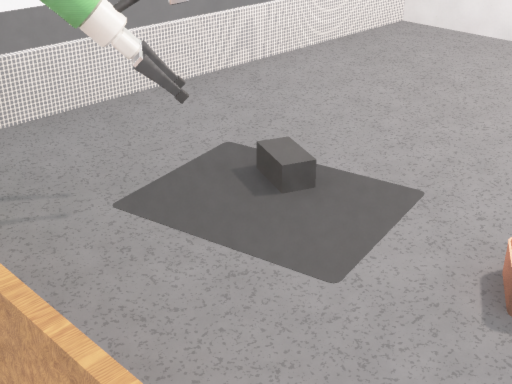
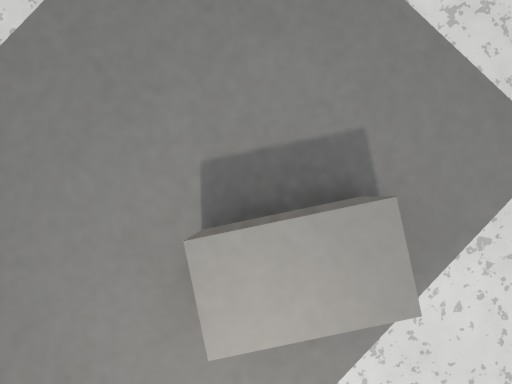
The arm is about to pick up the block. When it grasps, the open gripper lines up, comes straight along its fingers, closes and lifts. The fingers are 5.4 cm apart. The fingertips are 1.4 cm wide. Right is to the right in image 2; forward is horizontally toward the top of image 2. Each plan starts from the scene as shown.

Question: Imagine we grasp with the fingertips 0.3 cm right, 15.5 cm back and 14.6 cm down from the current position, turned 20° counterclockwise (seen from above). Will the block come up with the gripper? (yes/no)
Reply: no

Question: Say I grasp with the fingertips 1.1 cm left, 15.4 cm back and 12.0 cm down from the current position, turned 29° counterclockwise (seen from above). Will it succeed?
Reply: No

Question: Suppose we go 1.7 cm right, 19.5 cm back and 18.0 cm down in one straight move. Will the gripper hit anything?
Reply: Yes

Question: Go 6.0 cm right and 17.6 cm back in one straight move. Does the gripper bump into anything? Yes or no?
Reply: No
